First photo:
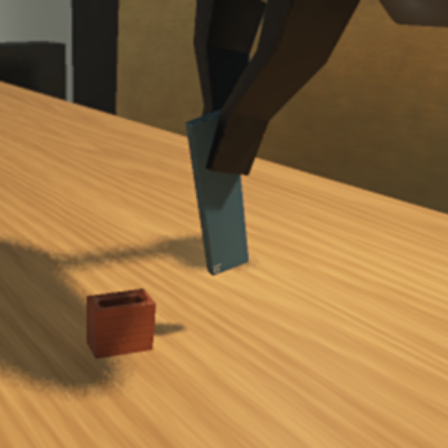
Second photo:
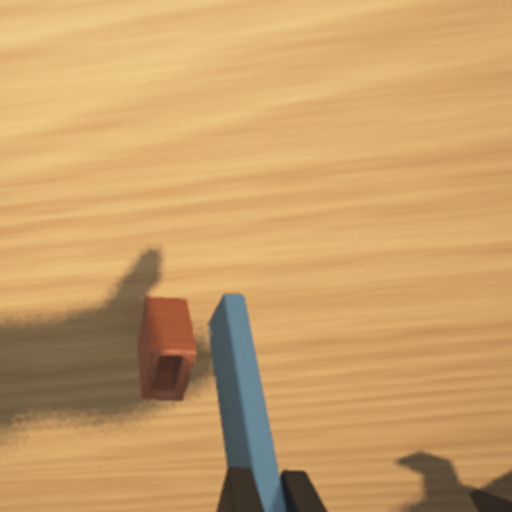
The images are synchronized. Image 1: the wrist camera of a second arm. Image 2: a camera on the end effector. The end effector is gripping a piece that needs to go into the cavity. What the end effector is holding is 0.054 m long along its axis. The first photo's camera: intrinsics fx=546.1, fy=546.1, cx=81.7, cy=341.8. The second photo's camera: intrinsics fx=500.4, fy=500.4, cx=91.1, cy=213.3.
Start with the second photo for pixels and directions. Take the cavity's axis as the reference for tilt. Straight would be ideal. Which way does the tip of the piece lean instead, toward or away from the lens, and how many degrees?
Toward the lens, 15°
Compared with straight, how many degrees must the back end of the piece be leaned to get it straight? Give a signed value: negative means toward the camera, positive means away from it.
-15°
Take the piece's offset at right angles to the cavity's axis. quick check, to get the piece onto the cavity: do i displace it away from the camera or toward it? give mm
away from the camera, 35.3 mm
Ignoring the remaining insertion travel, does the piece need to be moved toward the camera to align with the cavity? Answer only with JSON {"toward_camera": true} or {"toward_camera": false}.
{"toward_camera": false}
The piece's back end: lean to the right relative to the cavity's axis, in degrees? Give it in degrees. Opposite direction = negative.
-4
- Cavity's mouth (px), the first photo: (120, 298)
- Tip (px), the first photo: (228, 266)
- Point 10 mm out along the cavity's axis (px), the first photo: (121, 273)
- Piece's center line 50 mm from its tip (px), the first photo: (211, 128)
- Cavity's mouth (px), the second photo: (167, 377)
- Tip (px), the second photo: (224, 309)
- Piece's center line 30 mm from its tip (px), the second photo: (249, 456)
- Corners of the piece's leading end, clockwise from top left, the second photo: (222, 292), (245, 293), (226, 325), (206, 324)
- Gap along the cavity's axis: 10.2 mm
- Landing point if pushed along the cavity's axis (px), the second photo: (216, 277)
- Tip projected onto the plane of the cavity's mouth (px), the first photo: (224, 292)
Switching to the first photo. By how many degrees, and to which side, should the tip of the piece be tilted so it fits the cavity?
14° to the left
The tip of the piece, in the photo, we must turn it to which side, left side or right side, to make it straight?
left
